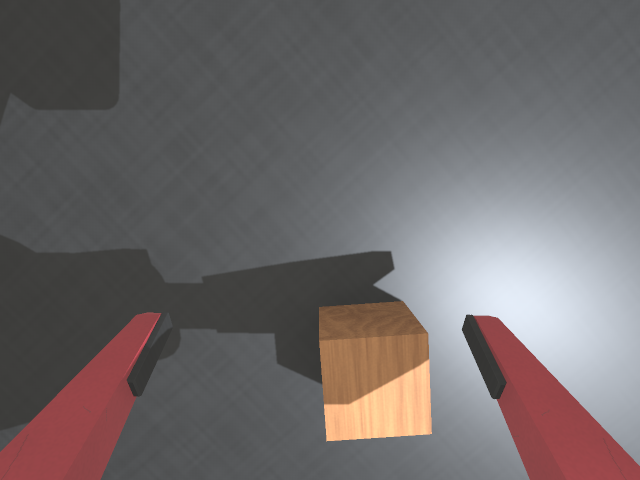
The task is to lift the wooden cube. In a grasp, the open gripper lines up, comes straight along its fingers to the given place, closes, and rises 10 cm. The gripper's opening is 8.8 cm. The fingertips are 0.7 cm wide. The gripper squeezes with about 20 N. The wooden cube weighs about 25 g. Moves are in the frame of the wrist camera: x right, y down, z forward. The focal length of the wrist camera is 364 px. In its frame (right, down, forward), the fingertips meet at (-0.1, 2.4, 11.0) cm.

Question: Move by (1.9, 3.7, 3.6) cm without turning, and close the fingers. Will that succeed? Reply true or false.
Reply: true

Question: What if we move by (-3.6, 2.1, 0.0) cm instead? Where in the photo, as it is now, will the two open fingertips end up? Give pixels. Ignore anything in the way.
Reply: (51, 388) and (343, 390)

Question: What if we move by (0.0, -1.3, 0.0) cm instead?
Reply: (171, 276) and (463, 279)

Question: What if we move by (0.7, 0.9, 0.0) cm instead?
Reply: (195, 349) and (487, 351)

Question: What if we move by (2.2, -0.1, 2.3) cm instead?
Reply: (257, 303) and (498, 305)

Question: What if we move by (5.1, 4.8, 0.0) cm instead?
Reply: (339, 477) and (630, 479)
